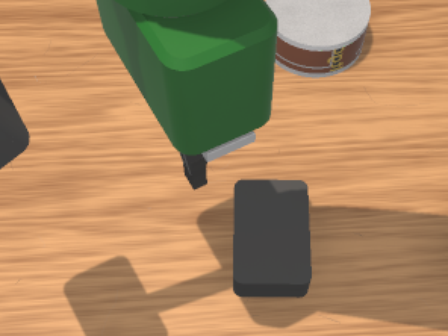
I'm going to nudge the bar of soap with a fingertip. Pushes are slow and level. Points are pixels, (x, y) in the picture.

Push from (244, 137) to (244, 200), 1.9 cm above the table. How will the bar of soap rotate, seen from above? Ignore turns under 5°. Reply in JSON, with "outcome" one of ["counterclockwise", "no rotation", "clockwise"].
{"outcome": "counterclockwise"}
